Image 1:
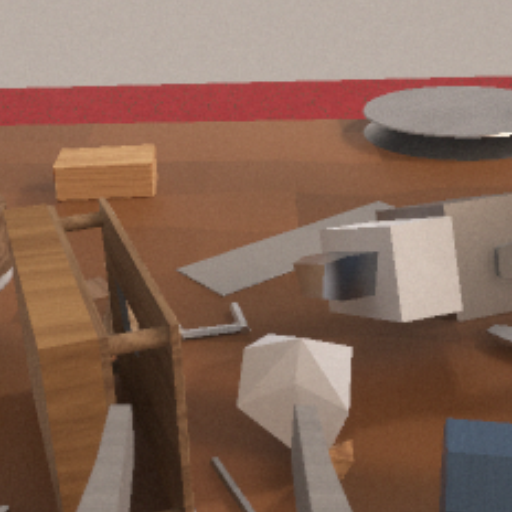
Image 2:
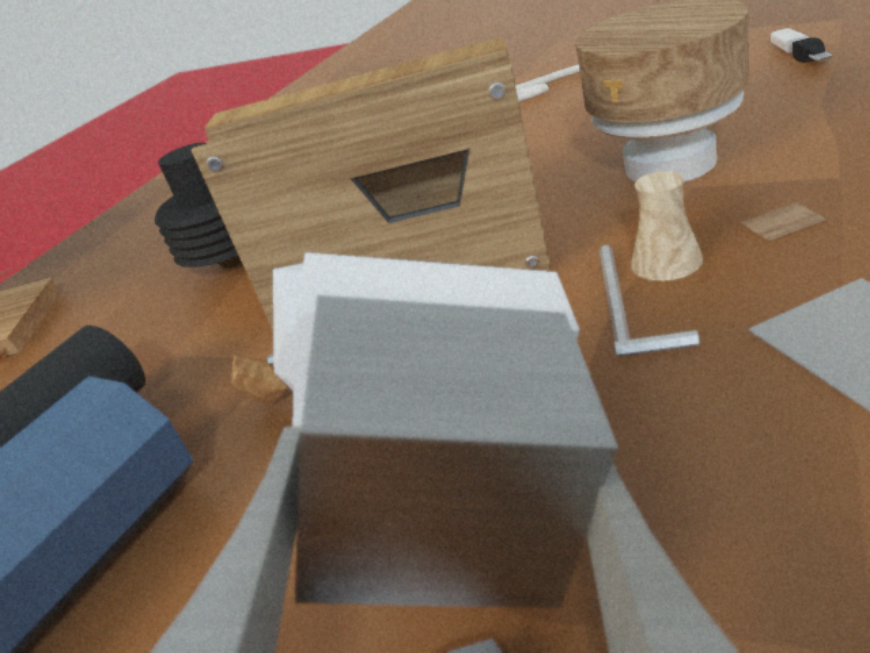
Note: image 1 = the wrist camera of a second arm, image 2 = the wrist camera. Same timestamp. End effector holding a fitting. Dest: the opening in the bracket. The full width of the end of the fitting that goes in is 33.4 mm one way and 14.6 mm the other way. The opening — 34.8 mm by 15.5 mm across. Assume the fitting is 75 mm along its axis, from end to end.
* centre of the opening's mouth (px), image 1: (135, 319)
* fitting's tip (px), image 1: (310, 280)
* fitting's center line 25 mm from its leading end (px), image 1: (376, 269)
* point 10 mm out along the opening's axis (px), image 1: (166, 313)
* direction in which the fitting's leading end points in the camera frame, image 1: [-0.95, 0.16, -0.28]
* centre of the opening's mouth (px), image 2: (416, 189)
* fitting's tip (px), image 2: (420, 281)
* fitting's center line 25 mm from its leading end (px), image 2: (426, 342)
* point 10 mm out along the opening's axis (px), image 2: (416, 203)
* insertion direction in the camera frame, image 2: [-0.02, -0.55, 0.83]
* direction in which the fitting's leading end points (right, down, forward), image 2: [-0.07, -0.56, 0.82]
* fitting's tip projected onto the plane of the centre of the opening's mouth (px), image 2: (420, 184)
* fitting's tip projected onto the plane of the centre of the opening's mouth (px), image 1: (134, 312)

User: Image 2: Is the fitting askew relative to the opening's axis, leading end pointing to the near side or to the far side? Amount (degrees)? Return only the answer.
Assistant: 1.0° to the near side

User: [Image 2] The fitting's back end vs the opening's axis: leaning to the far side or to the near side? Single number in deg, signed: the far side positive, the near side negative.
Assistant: +1.0

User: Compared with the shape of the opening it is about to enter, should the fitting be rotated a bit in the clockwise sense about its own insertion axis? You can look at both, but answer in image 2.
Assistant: No

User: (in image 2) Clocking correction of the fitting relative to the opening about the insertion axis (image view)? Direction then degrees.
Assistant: CCW 21.4 deg

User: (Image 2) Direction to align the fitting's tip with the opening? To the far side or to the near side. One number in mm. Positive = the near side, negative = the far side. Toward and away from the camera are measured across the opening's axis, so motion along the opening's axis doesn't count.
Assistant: -1.9

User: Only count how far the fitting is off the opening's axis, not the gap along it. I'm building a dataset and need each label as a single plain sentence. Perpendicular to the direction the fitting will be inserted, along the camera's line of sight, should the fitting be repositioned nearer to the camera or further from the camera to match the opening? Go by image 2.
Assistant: It should be repositioned further from the camera.

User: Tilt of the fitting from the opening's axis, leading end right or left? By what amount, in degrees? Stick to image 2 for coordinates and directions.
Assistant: 2.9° left

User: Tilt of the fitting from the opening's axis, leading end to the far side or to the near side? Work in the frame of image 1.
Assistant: near side
